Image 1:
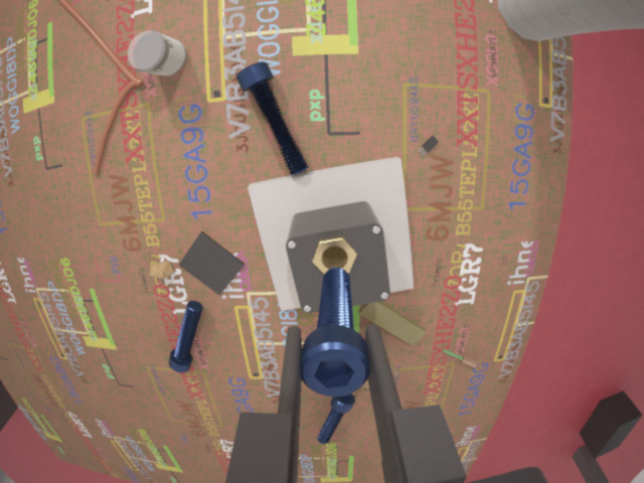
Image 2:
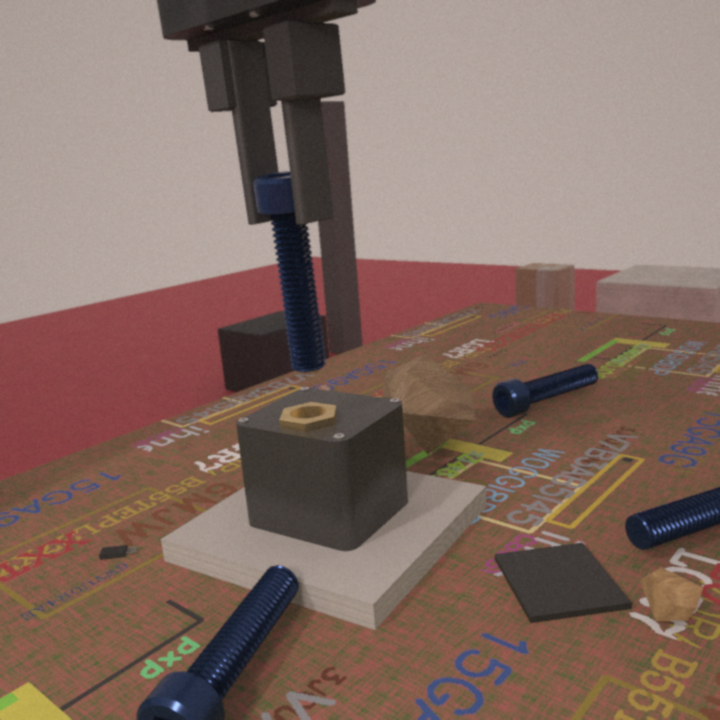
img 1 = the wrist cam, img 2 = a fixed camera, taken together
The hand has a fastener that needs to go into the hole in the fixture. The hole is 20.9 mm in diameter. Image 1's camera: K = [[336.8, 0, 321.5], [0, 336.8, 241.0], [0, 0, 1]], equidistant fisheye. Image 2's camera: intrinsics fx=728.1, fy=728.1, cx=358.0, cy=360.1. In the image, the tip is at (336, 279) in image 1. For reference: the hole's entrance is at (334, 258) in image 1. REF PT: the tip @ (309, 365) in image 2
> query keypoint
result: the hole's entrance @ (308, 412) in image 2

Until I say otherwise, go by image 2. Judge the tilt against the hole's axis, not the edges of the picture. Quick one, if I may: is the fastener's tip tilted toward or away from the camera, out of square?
Away

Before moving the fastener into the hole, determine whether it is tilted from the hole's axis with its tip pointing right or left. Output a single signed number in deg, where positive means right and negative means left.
2

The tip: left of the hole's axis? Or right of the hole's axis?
Right

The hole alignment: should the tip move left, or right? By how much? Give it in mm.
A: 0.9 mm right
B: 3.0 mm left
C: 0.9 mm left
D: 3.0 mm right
B

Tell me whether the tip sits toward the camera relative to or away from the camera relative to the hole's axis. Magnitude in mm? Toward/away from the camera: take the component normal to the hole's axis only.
Away, 3.0 mm

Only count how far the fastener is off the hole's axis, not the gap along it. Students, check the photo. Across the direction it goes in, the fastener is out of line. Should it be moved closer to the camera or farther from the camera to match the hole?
Closer

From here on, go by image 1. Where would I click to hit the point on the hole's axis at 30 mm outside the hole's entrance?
(336, 276)

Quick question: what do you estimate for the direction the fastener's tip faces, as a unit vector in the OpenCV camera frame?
[0.05, -0.28, 0.96]

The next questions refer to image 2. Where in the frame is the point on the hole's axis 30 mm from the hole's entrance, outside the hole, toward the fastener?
(303, 361)

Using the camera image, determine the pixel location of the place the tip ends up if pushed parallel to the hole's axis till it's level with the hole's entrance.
(313, 409)

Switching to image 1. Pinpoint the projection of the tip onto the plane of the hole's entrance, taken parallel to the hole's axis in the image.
(334, 263)
